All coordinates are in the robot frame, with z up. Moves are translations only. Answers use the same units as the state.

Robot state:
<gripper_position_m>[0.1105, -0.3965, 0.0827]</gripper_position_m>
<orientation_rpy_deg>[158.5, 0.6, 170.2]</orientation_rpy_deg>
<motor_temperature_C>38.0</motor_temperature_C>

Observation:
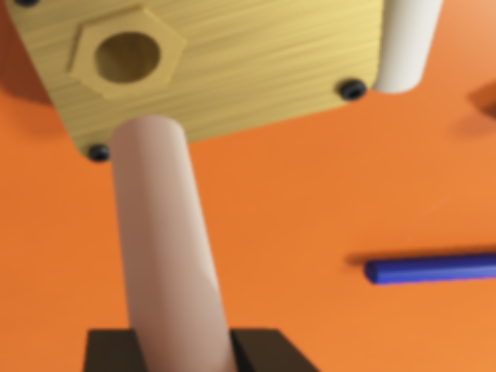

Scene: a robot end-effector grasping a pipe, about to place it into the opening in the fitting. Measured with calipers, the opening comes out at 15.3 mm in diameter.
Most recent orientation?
[158.5, 0.6, 170.2]

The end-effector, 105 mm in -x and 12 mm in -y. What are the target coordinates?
[0.0055, -0.4085, 0.0827]
